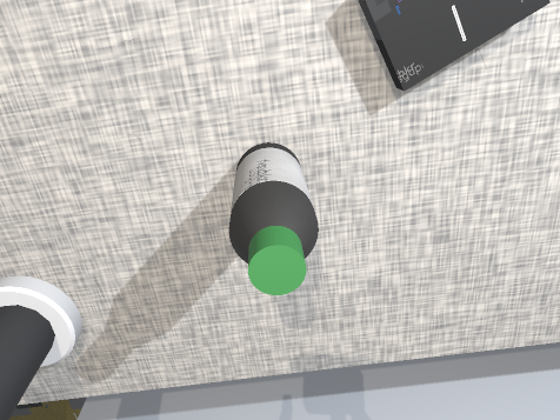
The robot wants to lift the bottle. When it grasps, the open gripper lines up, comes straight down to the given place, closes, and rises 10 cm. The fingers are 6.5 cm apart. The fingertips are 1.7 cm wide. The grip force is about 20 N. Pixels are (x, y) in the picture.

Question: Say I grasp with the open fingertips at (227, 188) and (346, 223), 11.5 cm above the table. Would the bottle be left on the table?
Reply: Yes
